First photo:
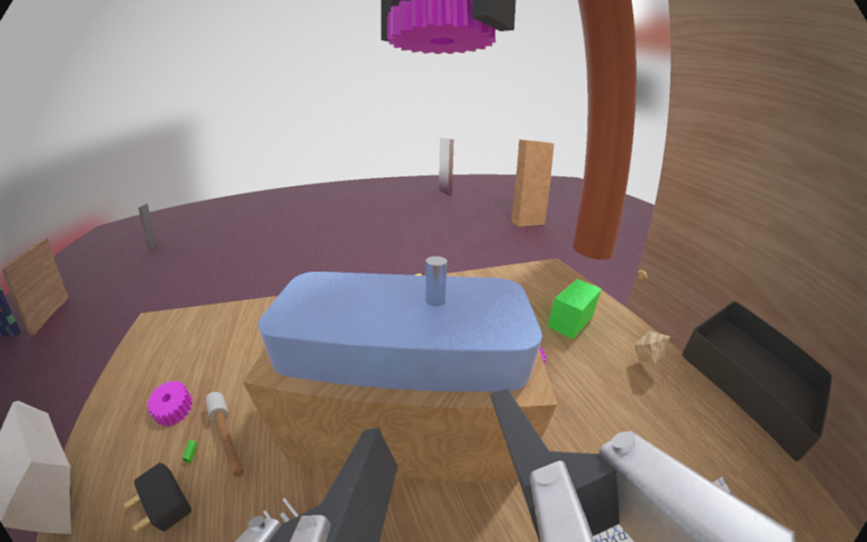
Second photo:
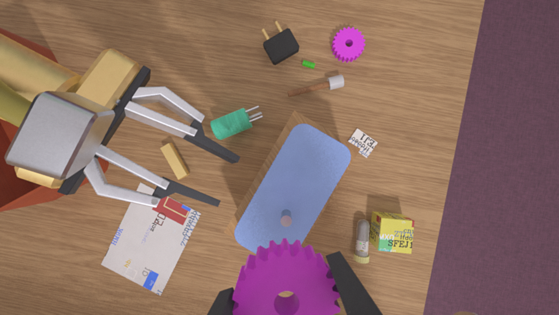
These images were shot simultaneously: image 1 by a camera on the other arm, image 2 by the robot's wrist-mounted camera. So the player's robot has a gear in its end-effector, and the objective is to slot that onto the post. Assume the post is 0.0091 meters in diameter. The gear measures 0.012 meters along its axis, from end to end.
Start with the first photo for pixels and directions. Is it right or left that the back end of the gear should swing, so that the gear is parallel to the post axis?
Right

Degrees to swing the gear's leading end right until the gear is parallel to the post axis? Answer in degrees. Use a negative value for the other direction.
-2

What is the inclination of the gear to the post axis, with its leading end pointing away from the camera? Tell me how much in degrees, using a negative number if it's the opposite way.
-3
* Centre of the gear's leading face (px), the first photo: (442, 41)
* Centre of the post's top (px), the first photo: (436, 260)
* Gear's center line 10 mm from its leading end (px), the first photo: (441, 18)
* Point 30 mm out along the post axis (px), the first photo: (438, 192)
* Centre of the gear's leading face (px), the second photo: (285, 285)
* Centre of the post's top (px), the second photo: (286, 221)
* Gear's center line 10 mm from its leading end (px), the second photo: (286, 301)
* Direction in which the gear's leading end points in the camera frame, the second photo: [-0.02, -0.02, 1.00]
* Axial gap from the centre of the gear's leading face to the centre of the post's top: 90.0 mm
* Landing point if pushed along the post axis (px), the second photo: (286, 221)
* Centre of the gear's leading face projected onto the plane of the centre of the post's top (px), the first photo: (436, 260)

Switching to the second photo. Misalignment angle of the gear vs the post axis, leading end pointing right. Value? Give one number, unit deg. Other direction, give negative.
-3

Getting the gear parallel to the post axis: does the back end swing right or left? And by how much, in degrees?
Left, 3 degrees
